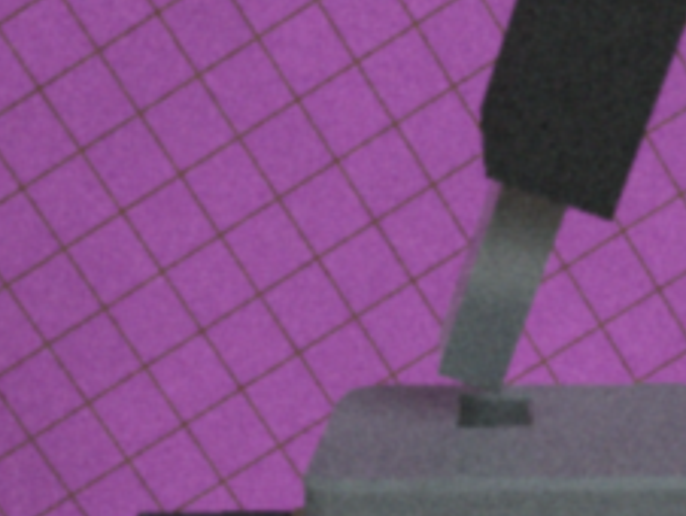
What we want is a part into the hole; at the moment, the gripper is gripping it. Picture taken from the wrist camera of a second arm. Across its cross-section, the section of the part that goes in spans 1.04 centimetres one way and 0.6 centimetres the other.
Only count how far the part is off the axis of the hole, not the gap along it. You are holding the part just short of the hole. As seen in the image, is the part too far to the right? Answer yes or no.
No
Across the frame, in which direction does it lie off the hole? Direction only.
left
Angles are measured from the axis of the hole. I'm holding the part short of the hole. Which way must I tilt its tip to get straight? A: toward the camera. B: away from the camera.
A
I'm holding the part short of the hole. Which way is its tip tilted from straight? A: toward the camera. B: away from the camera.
B
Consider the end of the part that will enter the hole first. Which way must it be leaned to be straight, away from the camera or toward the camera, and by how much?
Toward the camera, 6°
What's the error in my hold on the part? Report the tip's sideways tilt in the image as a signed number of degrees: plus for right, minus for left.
-20°
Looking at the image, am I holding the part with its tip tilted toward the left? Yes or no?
Yes
